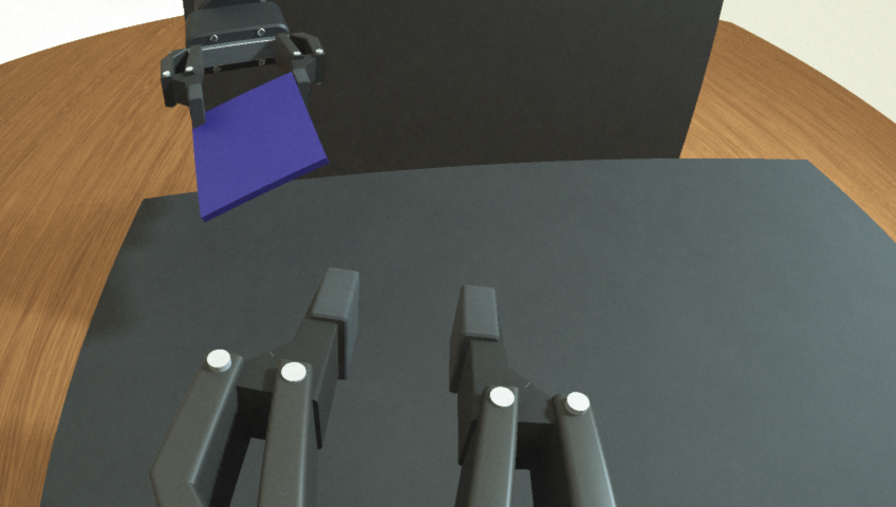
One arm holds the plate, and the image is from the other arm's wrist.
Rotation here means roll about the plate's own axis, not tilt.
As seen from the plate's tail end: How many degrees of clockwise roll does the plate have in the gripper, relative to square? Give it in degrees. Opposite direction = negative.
19.3
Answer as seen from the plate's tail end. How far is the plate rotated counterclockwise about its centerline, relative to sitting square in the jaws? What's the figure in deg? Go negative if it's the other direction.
-19.3
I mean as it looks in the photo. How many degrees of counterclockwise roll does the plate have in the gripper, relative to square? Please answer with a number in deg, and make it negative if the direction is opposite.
19.3
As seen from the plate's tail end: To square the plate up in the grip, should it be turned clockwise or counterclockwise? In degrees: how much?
counterclockwise, 19.3°
